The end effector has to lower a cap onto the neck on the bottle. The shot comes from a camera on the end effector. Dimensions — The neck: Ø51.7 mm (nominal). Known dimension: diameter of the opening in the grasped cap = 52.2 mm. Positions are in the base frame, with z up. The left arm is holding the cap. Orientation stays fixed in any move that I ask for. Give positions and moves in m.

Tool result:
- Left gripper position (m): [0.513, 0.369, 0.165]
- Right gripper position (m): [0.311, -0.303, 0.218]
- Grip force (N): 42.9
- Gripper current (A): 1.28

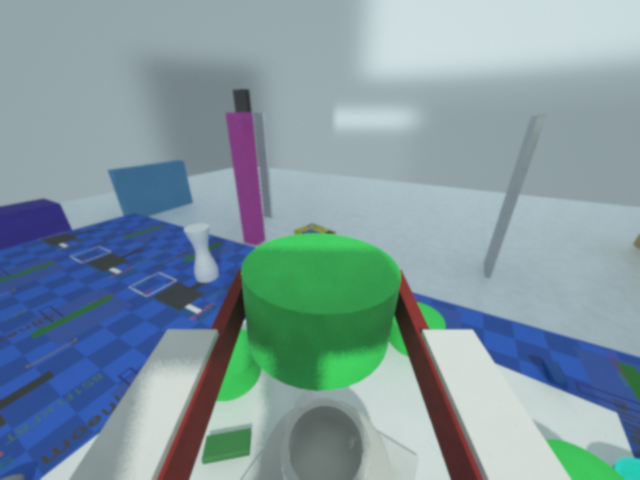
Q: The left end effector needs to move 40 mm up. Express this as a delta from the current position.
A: [0.000, 0.000, 0.040]
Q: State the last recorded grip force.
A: 42.9 N
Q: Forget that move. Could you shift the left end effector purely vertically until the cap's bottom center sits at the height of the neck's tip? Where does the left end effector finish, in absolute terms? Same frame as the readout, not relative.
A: [0.513, 0.369, 0.075]
